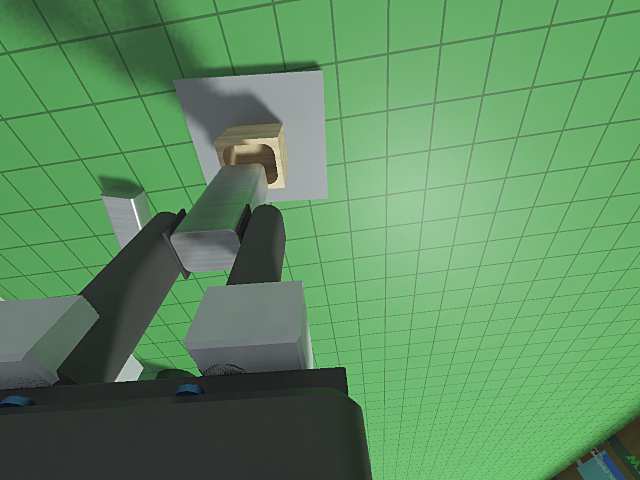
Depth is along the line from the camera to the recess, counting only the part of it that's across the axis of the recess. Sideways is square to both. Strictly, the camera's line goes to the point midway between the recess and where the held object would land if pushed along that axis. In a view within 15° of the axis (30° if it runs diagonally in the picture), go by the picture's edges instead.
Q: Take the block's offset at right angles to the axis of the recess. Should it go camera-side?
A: Yes.
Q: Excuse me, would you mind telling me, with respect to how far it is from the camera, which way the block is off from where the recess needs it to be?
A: Too far from the camera
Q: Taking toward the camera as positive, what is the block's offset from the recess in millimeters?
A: -4.9 mm
